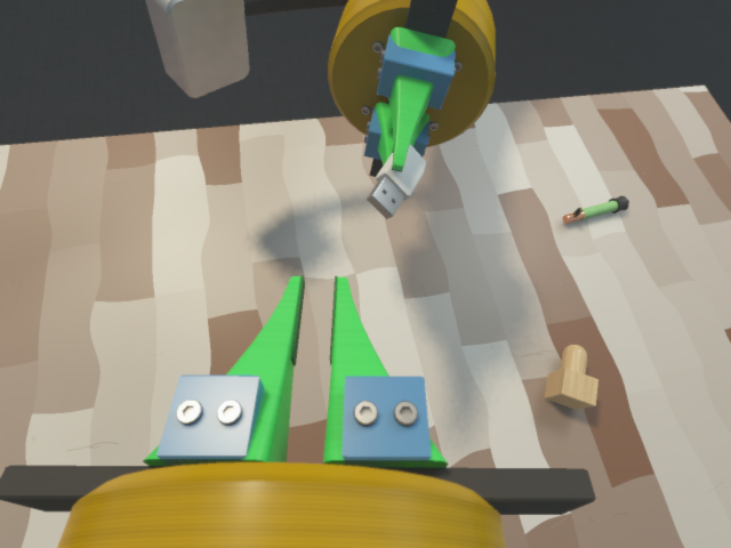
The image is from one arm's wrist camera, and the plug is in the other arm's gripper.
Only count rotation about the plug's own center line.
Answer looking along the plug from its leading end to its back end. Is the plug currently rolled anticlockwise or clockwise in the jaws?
Clockwise

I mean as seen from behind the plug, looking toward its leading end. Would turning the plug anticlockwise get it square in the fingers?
No

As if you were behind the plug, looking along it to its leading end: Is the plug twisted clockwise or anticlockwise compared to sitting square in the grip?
Anticlockwise

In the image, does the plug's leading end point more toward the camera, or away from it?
Toward

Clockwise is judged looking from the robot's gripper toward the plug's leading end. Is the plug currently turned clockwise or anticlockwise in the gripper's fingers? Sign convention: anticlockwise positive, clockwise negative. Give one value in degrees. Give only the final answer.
29
